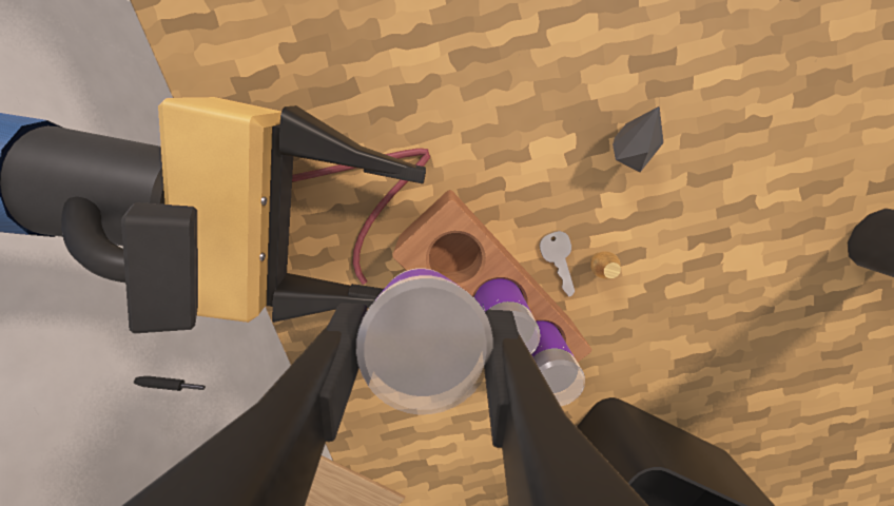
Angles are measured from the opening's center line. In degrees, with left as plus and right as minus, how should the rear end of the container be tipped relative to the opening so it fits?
+4°
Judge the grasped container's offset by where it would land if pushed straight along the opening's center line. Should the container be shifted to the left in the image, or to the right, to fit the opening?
It should be shifted to the right.
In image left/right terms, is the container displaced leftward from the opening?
Yes
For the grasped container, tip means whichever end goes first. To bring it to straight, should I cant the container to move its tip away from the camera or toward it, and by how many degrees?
Tip toward the camera, 18°
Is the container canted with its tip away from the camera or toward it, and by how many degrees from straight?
Tip away from the camera, 18°
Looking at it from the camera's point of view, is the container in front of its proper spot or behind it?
front
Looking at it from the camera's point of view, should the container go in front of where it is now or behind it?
behind
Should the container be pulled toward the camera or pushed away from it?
pushed
